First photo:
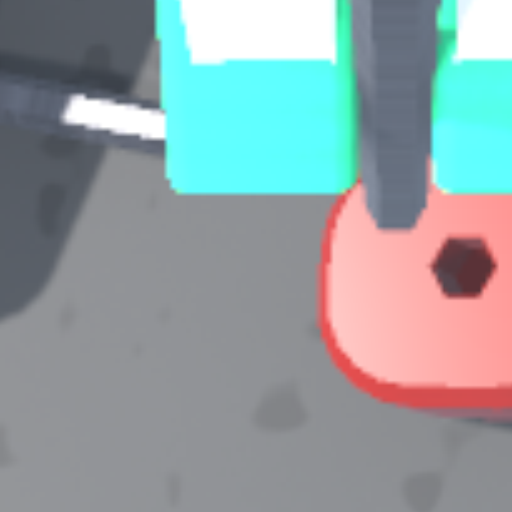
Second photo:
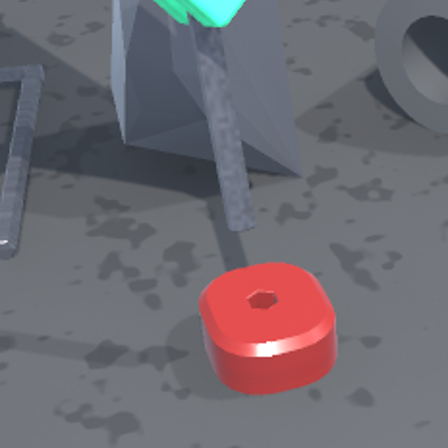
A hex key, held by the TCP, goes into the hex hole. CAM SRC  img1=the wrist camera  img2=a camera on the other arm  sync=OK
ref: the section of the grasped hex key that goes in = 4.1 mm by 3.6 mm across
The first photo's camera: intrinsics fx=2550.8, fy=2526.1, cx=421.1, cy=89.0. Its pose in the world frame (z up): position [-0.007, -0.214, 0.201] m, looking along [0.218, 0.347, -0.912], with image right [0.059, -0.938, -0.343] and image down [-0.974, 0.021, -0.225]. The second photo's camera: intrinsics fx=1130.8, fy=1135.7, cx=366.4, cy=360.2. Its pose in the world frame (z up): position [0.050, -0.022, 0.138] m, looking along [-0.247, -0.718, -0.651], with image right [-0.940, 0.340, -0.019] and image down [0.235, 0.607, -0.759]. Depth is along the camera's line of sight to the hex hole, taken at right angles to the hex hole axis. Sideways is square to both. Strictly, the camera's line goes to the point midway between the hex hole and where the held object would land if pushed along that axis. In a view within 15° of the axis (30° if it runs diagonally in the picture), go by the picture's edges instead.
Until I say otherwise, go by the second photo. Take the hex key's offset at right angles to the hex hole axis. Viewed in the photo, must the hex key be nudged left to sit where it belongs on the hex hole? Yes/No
No
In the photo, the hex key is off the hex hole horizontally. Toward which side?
The left side
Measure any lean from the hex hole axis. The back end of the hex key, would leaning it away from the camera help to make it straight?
No
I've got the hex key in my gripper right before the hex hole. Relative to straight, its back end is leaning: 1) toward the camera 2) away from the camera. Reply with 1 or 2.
2
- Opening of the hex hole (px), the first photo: (463, 266)
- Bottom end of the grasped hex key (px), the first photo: (395, 205)
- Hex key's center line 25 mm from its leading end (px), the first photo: (395, 125)
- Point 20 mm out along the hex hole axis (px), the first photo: (359, 215)
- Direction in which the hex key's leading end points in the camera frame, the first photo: [-0.01, 0.22, 0.97]
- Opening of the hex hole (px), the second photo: (262, 299)
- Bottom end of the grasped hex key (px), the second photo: (242, 228)
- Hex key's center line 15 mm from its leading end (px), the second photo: (222, 122)
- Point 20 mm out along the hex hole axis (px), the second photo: (251, 184)
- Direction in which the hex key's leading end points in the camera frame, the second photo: [0.14, 0.92, 0.36]
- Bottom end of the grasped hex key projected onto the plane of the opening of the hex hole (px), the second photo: (250, 303)
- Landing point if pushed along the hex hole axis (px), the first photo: (462, 239)
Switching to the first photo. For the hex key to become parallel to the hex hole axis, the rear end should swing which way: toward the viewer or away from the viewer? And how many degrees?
19 degrees away
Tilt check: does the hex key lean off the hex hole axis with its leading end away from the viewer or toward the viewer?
Away
